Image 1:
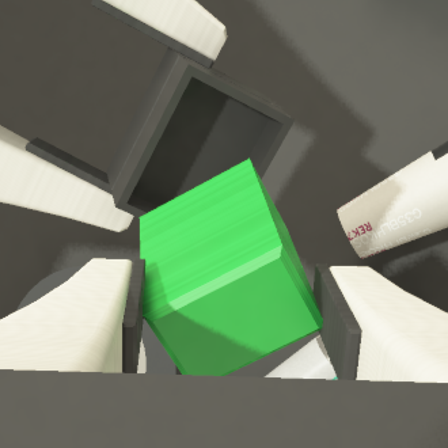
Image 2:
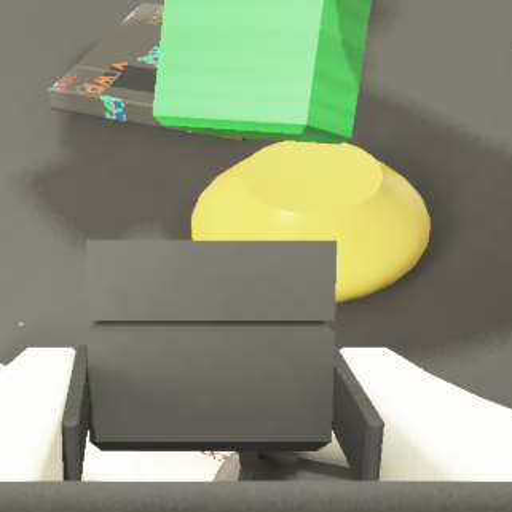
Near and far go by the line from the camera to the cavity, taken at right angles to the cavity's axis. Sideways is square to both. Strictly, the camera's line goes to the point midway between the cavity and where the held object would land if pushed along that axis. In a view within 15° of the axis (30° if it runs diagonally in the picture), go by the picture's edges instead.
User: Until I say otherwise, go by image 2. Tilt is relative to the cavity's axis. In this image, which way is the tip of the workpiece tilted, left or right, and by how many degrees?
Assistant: Left, 6.5 degrees

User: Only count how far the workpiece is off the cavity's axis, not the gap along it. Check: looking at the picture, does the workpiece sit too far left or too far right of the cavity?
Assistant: Too far right

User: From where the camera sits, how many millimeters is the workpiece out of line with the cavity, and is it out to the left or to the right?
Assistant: 5.3 mm, to the right

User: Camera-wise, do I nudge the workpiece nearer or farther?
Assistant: nearer

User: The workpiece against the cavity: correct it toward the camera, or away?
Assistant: toward the camera

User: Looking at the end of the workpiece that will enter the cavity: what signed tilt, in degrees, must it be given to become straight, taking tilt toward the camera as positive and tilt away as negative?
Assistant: 2.3°

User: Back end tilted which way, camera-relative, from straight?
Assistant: Toward the camera.
